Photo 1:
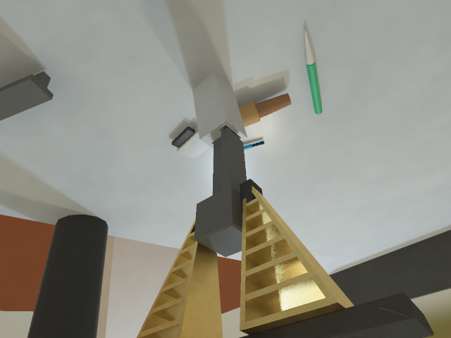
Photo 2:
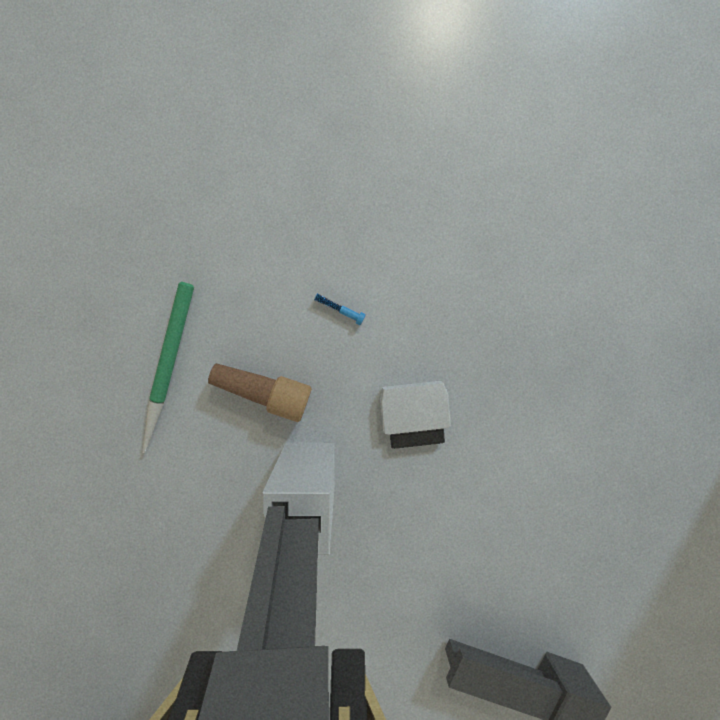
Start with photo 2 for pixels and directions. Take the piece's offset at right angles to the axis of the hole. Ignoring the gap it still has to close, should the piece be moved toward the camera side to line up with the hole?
No
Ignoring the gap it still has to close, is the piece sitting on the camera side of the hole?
Yes
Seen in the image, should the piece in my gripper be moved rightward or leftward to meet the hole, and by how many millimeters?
Rightward, 0.7 mm
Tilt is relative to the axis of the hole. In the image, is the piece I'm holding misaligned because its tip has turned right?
No
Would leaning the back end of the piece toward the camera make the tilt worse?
No
